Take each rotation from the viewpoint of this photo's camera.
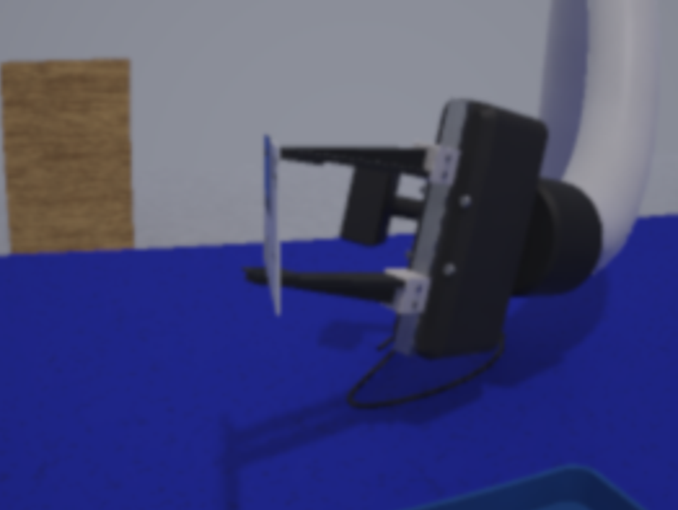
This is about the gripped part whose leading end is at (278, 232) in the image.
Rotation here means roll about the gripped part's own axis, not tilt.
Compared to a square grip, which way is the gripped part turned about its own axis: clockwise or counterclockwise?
Counterclockwise
